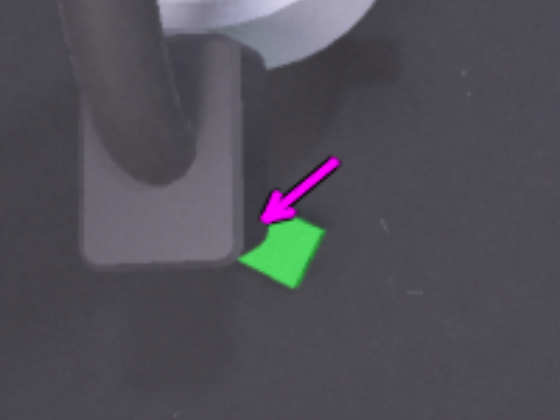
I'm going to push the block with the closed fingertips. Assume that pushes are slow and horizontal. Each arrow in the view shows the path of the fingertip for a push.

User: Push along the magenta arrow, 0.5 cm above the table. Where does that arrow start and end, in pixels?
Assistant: From (334, 162) to (266, 217)

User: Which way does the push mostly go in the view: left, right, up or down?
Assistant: left

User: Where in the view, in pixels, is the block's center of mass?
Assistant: (282, 245)

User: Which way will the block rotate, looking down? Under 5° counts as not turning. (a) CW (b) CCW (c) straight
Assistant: b
